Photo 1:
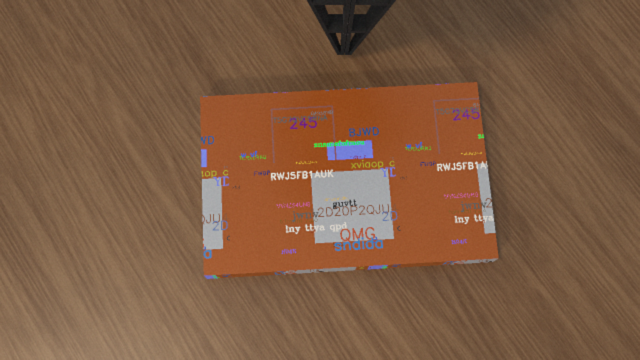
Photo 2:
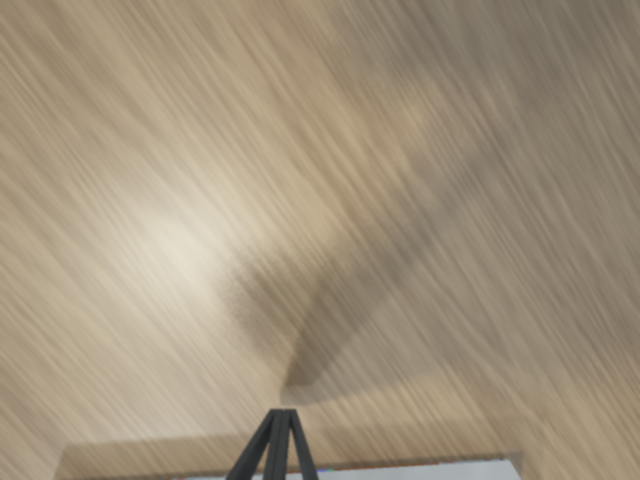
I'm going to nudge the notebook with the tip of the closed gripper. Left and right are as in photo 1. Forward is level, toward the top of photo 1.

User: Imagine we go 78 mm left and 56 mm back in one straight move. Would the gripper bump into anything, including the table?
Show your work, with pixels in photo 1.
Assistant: Path of the gripper's tip: [344, 50] to [184, 155]
Height above the table: 6 mm to 6 mm
After 39 mm, a finger hits the notebook at [290, 92].
Answer: Yes.
